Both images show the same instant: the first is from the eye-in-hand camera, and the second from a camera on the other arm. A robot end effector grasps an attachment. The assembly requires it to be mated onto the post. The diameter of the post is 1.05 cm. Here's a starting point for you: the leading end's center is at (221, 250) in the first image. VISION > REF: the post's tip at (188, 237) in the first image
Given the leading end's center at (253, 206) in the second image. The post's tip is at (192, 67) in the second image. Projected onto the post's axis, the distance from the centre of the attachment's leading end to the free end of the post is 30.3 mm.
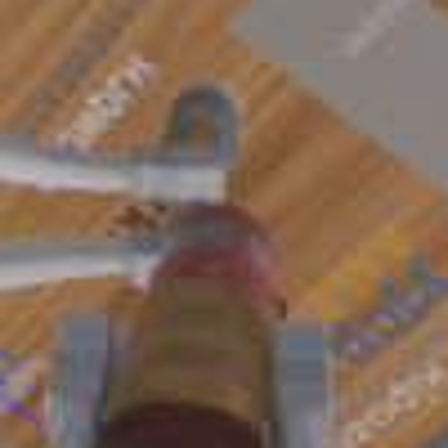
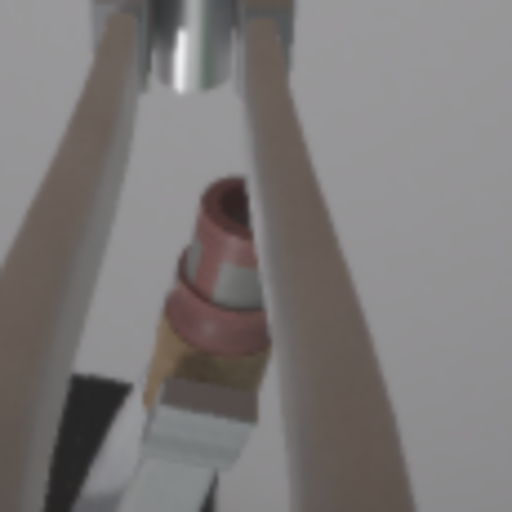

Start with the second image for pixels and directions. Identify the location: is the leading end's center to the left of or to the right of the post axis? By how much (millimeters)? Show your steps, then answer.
Leading end at (253, 206), post at (192, 67)
Gap along the axis ≈ 30.3 mm
Pushed straight on, it lands at (266, 46)
Its miss has a component of 72.3 px right
Scale that way ≈ 7.46 px/mm
Offset = 72.3 / 7.46 = 9.7 mm
Answer: Right, 9.7 mm
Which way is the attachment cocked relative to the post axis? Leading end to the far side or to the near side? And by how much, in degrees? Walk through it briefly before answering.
Leading end at (253, 206)
30 mm back along its center line: (216, 338)
If it were straight, that would be at (243, 331)
The difference has a component of 9.9 px to the near side
At about 4.4 px/mm, that's 9.9 / 4.4 = 2.2 mm
Its tail end leans asin(2.2 / 30) = 4° that way, so its leading end points to the far side
Answer: Far side, 4°
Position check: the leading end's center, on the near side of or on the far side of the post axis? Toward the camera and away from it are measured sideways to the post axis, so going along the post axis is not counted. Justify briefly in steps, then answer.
The second image: leading end at (253, 206), post at (192, 67)
The first image: leading end at (221, 250), post at (188, 237)
Let g be the gap along the axis, d the offset away from the second image's camera, and s the offset to the right in the second image
s ≈ 9.7 mm
In the second image it looks 21.2 mm out along the axis: 0.81 g - 0.59 d + 0.02 s = 21.2
In the first image it looks 5.1 mm across the axis (right is positive): 1.0 d - 0.08 s = 5.1
Solving: g = 30.2 mm, d = 5.9 mm
Answer: Far side
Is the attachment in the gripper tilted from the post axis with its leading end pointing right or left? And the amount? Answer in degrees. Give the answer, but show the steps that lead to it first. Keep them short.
Leading end at (253, 206)
30 mm back along its center line: (216, 338)
If it were straight, that would be at (243, 331)
The difference has a component of 26.6 px left
At about 6.0 px/mm, that's 26.6 / 6.0 = 4.4 mm
Its tail end leans asin(4.4 / 30) = 8° that way, so its leading end points right
Answer: Right, 8°
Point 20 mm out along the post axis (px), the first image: (183, 280)
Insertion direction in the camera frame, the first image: [0.02, -0.31, 0.95]
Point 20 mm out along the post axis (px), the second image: (188, 179)
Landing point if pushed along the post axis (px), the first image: (223, 188)
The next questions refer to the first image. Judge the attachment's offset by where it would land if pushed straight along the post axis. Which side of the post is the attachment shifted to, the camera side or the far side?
The camera side, 9.9 mm.
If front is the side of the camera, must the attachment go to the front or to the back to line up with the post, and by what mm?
To the back, 9.9 mm.
